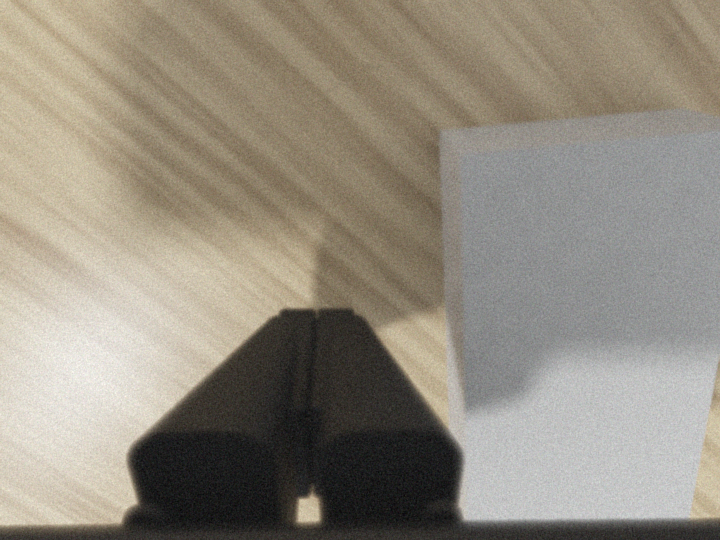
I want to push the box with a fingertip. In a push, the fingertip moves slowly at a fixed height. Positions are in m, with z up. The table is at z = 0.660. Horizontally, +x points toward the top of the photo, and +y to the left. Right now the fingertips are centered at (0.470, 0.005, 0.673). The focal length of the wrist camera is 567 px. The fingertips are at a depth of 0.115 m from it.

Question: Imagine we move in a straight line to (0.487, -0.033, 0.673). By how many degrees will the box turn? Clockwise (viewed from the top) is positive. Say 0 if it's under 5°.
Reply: 15
